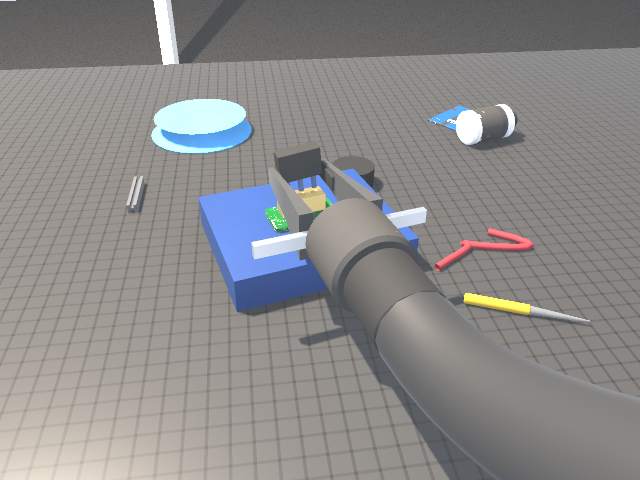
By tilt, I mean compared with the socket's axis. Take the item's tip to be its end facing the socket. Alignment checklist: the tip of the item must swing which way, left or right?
left
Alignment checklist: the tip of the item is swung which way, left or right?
right
